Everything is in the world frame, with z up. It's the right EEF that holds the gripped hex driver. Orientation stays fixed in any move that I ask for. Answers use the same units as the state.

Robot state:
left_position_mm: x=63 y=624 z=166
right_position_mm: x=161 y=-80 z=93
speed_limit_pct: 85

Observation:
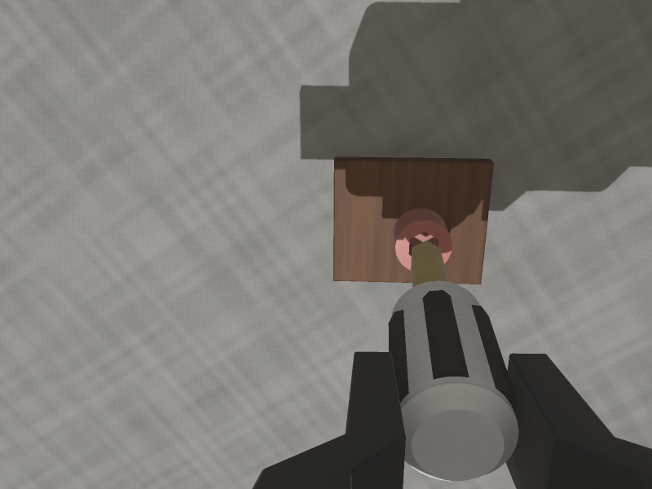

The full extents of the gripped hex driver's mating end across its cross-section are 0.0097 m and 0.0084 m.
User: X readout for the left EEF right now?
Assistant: 63
